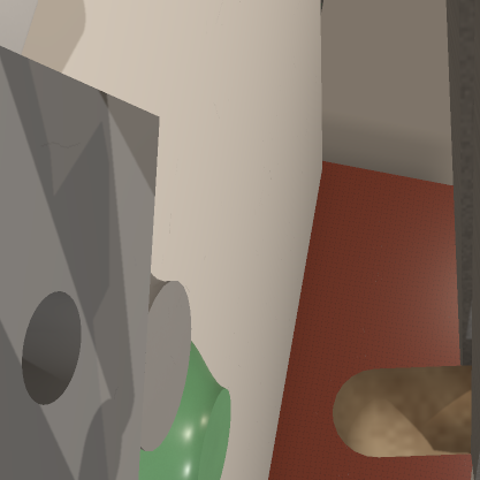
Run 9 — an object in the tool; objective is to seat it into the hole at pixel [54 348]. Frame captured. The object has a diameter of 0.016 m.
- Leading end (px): (333, 414)
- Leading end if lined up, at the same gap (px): (336, 390)
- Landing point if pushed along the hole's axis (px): (103, 381)
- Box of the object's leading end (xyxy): [332, 405, 335, 423]
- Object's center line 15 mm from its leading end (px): (417, 411)

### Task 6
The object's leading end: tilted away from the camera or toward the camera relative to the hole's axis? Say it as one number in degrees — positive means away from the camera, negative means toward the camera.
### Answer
7

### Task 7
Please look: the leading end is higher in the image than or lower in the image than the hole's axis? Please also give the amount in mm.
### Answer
3.9 mm lower

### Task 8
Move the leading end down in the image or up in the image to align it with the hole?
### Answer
Up

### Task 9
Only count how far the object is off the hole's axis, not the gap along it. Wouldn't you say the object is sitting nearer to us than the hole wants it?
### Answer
No

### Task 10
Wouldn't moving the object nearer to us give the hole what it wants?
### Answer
Yes

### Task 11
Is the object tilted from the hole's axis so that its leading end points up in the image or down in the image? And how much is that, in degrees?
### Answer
10° down

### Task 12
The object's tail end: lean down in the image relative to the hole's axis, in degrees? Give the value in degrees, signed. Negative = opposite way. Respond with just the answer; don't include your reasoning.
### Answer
-10
